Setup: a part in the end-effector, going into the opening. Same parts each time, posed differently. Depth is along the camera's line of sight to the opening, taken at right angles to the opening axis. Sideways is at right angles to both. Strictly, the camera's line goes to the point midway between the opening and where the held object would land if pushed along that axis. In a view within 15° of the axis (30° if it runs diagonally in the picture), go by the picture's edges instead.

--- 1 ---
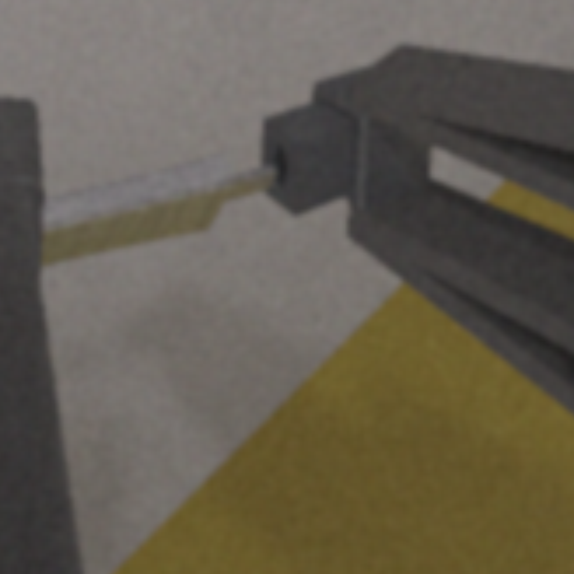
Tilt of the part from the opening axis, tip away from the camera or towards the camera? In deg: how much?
3° away
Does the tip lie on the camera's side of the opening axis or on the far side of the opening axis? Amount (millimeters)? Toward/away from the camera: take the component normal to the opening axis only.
0.9 mm to the camera's side
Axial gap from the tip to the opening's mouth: 3.1 mm

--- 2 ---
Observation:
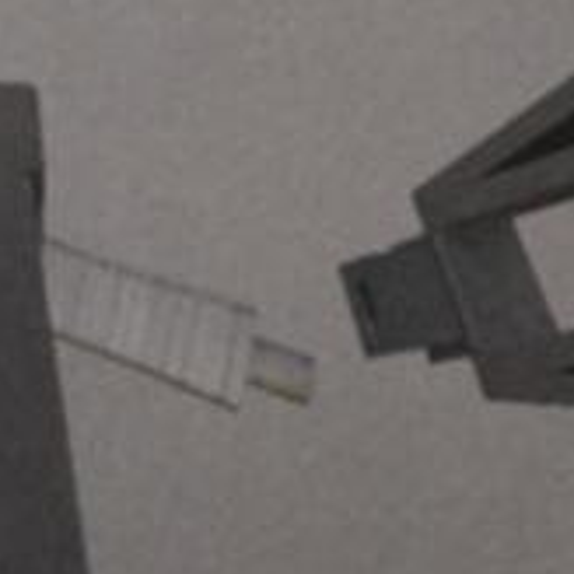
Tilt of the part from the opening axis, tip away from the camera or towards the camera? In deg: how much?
1° towards
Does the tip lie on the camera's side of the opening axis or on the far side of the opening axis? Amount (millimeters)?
0.8 mm to the camera's side
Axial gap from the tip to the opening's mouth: 11.2 mm
